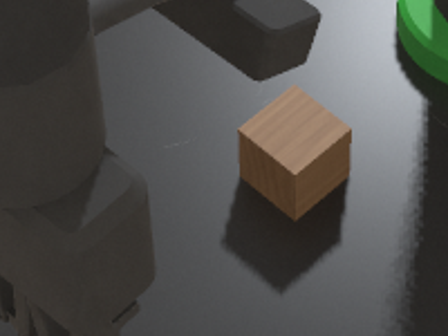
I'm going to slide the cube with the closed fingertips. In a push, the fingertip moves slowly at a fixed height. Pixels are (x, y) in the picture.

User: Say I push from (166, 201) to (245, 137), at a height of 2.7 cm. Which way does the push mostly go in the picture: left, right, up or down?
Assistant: right

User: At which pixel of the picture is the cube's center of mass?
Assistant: (294, 152)

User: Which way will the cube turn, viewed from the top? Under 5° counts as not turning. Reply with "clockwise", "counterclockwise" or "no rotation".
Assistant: clockwise
